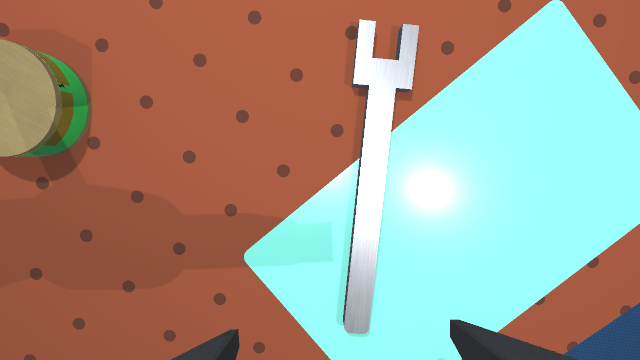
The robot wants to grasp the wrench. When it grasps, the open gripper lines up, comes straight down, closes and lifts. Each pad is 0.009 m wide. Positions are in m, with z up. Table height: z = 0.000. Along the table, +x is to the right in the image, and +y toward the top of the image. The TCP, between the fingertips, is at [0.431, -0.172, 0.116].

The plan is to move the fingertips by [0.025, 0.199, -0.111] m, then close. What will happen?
It swings in the fingers, since they grip too far from its center of mass.
